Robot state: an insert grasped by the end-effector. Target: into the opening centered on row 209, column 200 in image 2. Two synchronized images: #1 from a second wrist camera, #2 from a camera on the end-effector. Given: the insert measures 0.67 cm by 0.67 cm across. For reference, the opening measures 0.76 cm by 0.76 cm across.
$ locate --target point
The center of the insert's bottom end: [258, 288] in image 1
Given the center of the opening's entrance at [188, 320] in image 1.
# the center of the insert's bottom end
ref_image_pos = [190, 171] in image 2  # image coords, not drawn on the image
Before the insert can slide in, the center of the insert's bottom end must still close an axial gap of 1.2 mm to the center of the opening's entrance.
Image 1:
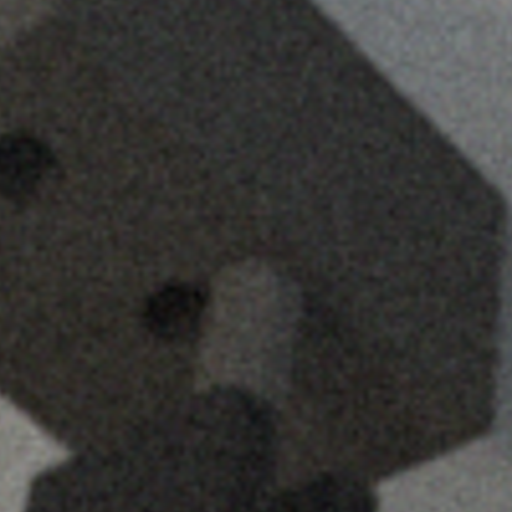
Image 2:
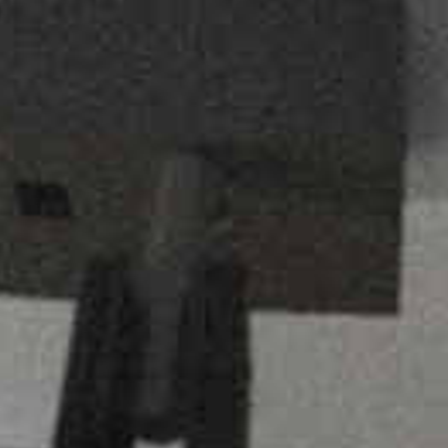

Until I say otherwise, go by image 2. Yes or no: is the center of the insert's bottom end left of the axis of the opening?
yes
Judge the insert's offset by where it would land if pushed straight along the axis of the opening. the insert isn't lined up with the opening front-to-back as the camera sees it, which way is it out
forward, toward the camera
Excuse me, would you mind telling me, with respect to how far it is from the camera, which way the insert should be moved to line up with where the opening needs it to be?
Farther from the camera
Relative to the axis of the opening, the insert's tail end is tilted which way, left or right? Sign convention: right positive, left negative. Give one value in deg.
1
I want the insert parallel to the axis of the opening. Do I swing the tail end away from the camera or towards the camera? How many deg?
1° towards
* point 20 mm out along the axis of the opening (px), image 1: [149, 508]
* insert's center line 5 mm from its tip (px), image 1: [250, 334]
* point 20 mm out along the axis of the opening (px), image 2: [181, 341]
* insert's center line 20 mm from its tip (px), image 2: [171, 307]
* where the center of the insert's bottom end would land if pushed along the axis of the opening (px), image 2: [191, 164]
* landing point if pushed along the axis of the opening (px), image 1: [260, 278]
